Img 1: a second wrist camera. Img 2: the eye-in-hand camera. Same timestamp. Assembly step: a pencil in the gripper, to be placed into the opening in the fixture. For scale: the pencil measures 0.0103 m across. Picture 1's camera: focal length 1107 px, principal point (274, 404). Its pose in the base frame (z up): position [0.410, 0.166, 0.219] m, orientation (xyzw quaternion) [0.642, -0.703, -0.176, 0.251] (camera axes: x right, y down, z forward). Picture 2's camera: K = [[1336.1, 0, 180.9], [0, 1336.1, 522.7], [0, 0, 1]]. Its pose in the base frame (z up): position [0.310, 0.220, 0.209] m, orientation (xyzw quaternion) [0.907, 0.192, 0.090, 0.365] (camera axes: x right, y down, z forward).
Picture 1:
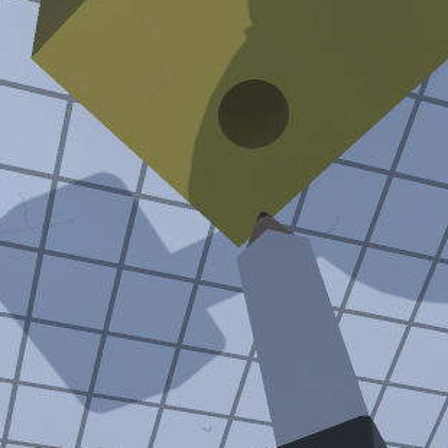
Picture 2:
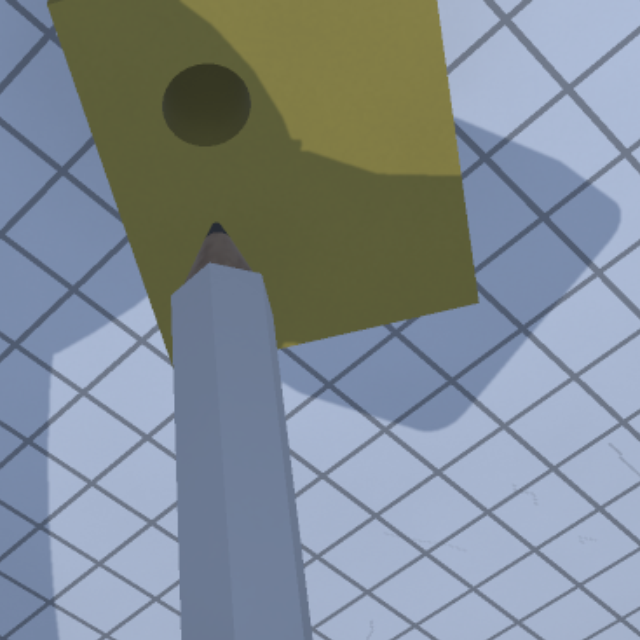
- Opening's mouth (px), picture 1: (253, 114)
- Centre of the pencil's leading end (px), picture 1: (262, 215)
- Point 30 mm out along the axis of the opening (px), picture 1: (279, 195)
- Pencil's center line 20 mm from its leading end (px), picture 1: (283, 289)
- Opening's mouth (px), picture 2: (206, 106)
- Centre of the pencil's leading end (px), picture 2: (216, 226)
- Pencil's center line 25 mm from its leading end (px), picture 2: (227, 373)
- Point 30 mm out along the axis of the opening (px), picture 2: (216, 237)
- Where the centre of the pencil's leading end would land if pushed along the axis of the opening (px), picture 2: (205, 84)
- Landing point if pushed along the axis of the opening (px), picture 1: (238, 124)

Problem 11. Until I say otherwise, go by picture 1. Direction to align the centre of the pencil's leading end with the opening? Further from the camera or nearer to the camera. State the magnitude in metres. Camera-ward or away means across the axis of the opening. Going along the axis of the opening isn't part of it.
0.0008 m nearer

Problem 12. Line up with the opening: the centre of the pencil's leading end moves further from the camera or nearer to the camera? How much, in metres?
0.0008 m nearer

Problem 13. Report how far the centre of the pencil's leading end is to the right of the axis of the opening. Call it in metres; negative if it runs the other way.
-0.0028

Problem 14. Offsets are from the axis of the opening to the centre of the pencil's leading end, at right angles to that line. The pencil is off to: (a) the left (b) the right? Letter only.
a

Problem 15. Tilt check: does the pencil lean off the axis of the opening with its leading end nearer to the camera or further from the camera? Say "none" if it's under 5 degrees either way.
none
